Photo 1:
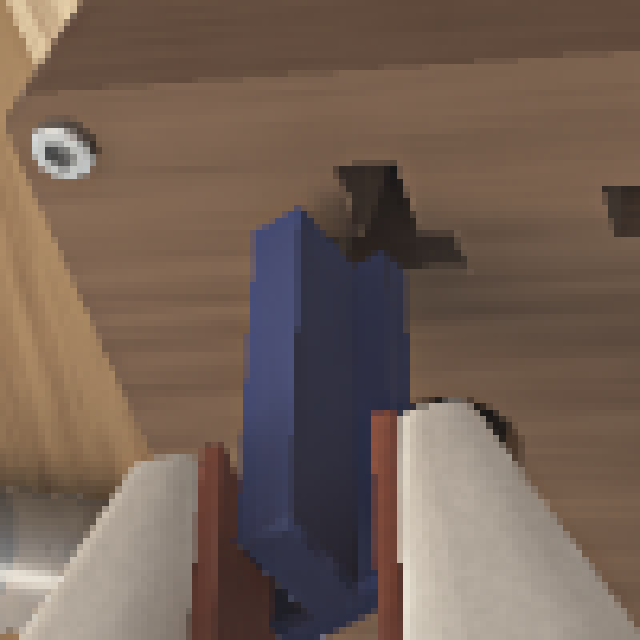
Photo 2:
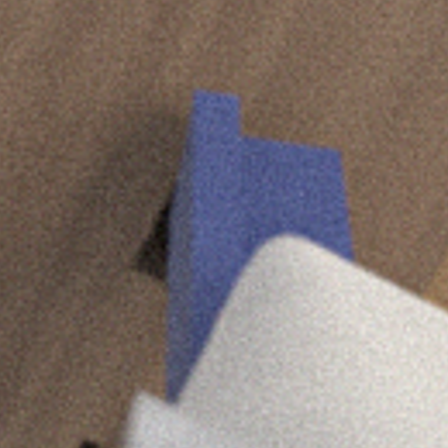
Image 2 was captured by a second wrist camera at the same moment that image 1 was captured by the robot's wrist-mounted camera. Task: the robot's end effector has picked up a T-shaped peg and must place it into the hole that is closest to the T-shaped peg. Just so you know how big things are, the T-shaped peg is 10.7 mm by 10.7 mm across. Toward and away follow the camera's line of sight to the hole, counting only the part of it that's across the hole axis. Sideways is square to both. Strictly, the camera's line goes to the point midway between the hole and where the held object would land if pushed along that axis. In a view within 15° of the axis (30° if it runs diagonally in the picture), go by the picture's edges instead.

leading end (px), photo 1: (315, 256)
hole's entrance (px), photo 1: (384, 219)
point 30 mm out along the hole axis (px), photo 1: (281, 505)
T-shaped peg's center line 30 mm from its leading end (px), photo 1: (310, 534)
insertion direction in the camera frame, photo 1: [0.28, -0.52, 0.81]
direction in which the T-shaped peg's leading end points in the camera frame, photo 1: [0.03, -0.46, 0.89]
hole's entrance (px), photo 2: (234, 235)
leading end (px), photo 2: (258, 163)
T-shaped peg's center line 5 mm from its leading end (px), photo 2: (260, 201)
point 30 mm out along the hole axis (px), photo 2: (307, 408)
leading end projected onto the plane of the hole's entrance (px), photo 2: (253, 154)
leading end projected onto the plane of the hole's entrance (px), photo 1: (322, 237)
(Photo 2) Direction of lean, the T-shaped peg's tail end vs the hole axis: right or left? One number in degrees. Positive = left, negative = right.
12
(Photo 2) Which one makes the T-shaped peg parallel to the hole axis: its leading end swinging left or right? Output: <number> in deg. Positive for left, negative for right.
12
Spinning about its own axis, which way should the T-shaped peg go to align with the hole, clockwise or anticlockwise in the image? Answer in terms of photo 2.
It should go clockwise.
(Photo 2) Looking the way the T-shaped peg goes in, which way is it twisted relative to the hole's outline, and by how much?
Counterclockwise, 20°
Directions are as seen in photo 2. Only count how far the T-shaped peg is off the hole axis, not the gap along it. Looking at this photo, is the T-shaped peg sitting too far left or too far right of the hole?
It's sitting too far right.
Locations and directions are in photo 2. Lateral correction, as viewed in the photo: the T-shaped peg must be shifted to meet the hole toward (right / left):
Left
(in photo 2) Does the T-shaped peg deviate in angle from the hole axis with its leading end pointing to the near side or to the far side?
near side
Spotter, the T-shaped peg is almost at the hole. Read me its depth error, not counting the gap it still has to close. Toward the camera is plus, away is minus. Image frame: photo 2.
+5 mm
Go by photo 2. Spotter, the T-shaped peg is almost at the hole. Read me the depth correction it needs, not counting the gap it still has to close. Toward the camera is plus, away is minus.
-5 mm
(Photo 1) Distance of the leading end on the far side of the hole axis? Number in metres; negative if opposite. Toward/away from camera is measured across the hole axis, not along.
0.005
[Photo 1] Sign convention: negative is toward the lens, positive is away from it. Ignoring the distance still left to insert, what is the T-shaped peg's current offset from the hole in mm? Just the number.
5
